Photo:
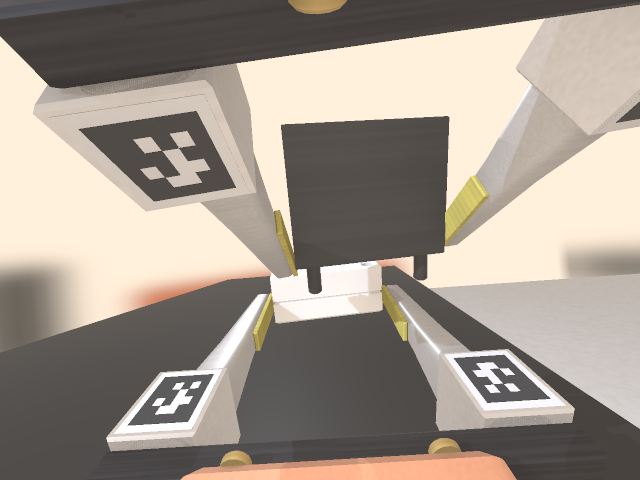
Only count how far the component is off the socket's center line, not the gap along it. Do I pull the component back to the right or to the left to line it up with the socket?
left
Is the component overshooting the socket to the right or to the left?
right
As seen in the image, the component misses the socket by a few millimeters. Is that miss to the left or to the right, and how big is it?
To the right, 18.1 mm
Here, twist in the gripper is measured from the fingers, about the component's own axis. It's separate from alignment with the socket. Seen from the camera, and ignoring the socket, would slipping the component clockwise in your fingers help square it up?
Yes
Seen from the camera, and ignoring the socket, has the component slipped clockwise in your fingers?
No
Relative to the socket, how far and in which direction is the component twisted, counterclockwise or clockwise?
It's twisted 2.0° counterclockwise.
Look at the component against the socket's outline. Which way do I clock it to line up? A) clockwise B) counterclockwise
A
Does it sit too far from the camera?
No.
